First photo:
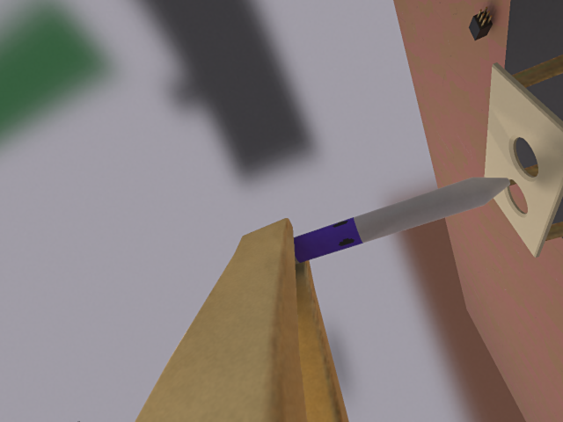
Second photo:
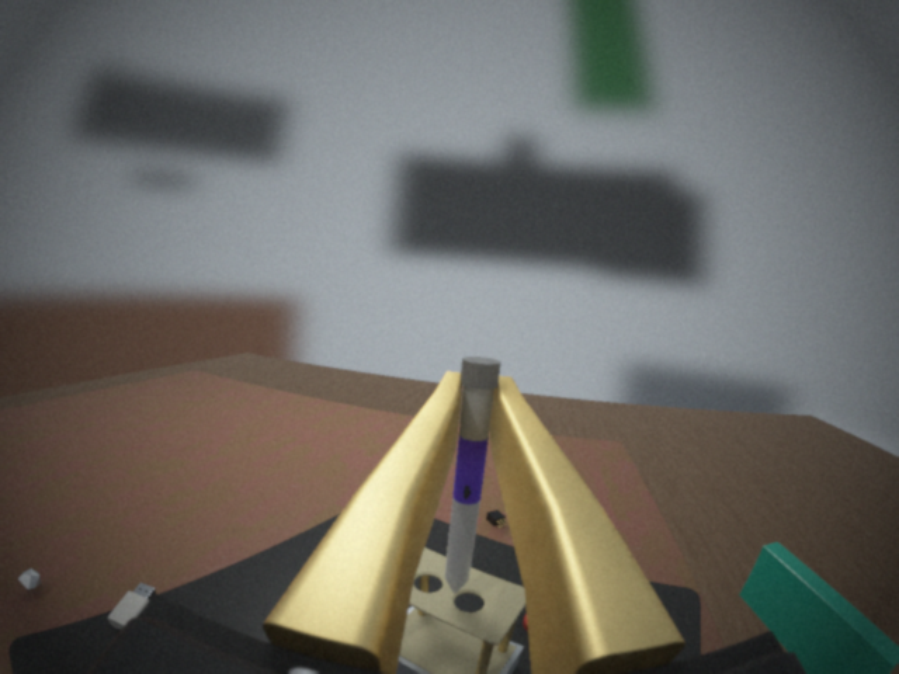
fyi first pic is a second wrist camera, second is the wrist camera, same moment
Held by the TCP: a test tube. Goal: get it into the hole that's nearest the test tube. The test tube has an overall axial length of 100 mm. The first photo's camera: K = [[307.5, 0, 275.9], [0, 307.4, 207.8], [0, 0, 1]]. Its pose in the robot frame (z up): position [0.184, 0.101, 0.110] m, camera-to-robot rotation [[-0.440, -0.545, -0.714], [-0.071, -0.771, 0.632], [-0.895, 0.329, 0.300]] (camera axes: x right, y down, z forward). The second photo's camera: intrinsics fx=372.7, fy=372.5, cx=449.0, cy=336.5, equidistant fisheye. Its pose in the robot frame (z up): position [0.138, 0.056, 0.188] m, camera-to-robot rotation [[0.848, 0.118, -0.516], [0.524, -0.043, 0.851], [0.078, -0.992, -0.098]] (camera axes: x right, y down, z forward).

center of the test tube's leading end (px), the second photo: (454, 591)
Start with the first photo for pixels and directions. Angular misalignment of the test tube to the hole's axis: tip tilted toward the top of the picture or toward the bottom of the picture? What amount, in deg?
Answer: 0°
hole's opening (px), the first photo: (522, 158)
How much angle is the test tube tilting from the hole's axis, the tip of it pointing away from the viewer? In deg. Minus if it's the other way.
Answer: +1
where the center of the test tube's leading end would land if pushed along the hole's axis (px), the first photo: (524, 176)
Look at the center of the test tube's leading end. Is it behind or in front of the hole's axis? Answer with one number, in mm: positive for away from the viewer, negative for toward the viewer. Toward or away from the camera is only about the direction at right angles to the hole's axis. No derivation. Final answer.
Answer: +4.0
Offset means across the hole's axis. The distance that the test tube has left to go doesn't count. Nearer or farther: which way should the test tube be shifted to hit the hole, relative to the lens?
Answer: Nearer
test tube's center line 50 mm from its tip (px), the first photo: (357, 230)
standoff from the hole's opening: 4.6 mm
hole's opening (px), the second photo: (469, 600)
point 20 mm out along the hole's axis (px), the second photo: (474, 568)
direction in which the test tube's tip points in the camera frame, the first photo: [0.90, -0.34, -0.28]
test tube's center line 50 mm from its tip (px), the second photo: (466, 496)
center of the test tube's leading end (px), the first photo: (507, 181)
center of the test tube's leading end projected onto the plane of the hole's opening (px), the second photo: (454, 598)
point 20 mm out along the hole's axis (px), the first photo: (453, 181)
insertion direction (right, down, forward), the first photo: [0.90, -0.33, -0.30]
